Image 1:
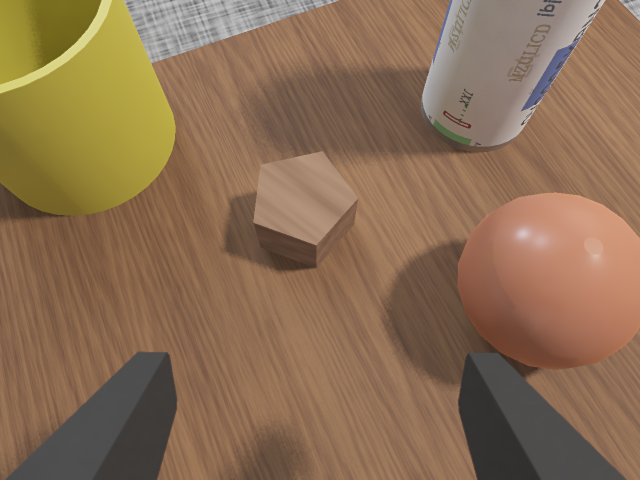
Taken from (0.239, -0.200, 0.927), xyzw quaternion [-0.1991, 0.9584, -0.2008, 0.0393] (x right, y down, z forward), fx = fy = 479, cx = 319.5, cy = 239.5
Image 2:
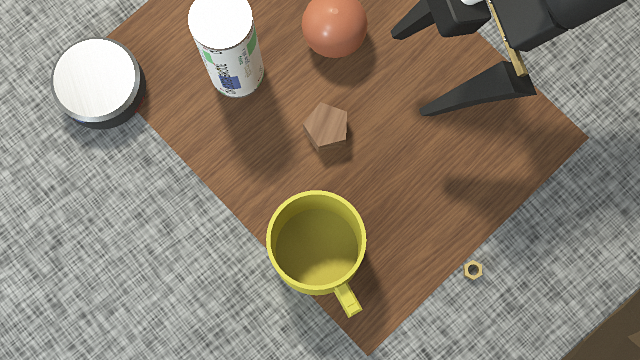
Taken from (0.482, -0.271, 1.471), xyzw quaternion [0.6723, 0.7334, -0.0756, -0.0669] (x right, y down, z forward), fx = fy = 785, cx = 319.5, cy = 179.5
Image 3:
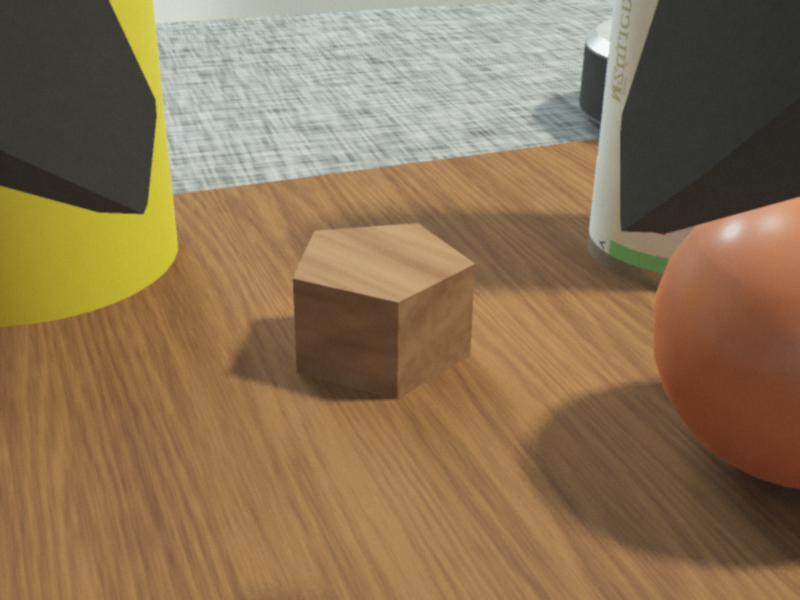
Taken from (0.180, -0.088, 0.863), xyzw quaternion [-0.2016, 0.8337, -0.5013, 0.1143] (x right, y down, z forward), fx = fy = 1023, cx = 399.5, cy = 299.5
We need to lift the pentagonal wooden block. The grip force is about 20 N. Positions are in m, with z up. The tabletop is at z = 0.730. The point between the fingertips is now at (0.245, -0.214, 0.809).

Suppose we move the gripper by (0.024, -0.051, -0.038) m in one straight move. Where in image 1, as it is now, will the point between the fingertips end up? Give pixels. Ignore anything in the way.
(312, 229)

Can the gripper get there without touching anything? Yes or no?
Yes

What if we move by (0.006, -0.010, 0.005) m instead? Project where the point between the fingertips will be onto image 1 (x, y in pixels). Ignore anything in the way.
(311, 324)

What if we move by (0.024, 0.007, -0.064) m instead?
(249, 393)
